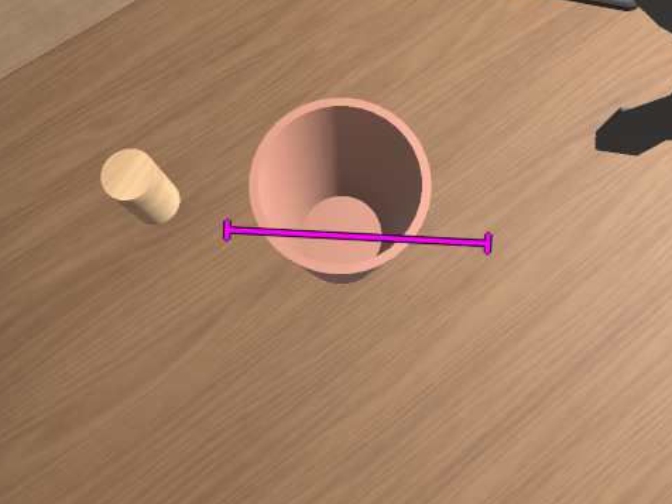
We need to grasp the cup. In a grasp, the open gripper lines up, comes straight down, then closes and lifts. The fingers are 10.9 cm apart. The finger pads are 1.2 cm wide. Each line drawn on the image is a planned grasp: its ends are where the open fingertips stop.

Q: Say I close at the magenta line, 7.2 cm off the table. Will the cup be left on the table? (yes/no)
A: no
